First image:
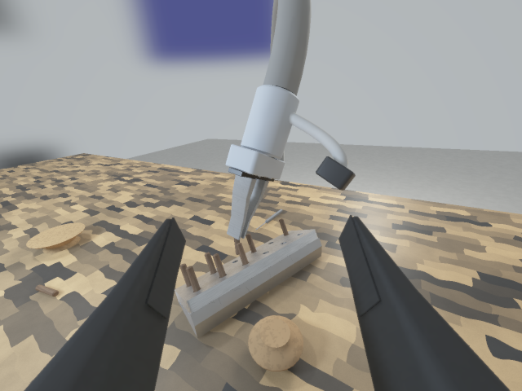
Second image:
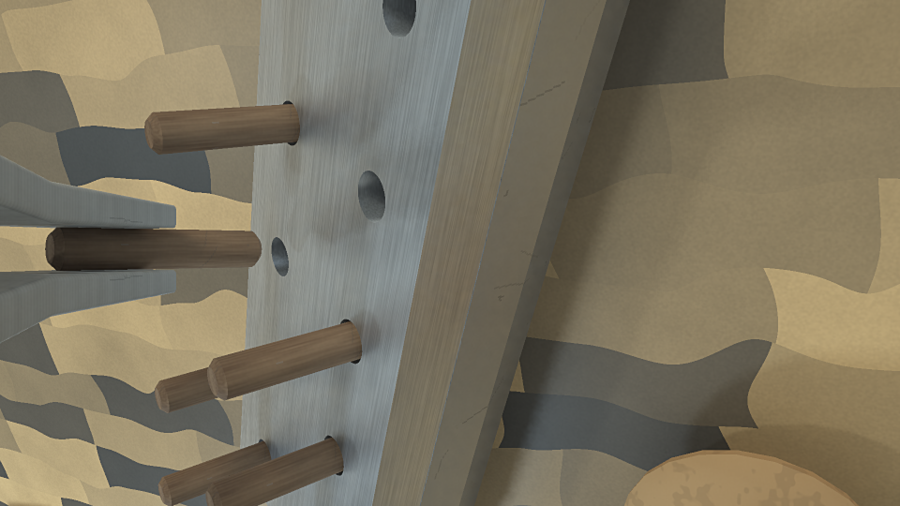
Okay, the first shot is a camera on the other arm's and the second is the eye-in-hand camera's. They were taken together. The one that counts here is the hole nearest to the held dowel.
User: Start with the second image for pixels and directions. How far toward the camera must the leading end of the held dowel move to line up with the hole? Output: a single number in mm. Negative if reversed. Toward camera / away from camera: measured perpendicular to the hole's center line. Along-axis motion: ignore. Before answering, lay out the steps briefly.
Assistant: The second image: tip at (255, 249), hole at (279, 256)
The first image: tip at (238, 254), hole at (235, 261)
Let g be the gap along the axis, d the offset away from the second image's camera, and s the offset downward in the second image
s ≈ -2.7 mm
In the second image it looks 4.7 mm out along the axis: 0.93 g + 0.38 d = 4.7
In the first image it looks 7.8 mm across the axis (right is positive): -0.83 d - 0.56 s = 7.8
Solving: g = 8.1 mm, d = -7.6 mm
Answer: -7.6
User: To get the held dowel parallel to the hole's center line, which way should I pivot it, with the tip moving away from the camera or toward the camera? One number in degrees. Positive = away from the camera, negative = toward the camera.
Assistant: -10
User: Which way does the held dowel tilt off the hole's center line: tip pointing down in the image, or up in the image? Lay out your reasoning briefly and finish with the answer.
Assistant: Tip at (255, 249)
30 mm back along its center line: (108, 249)
If it were straight, that would be at (104, 276)
The difference has a component of 26.0 px up in the image
At about 5.36 px/mm, that's 26.0 / 5.36 = 4.9 mm
Its back end leans asin(4.9 / 30) = 9° that way, so its tip points down in the image
Answer: down
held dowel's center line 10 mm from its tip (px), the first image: (237, 247)
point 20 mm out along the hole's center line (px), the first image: (230, 248)
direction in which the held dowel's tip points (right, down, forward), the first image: [0.12, 0.99, -0.08]
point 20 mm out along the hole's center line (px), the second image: (192, 274)
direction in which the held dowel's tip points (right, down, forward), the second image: [0.70, 0.00, 0.71]
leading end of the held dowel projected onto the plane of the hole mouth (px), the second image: (290, 242)
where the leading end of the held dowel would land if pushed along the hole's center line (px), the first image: (240, 259)
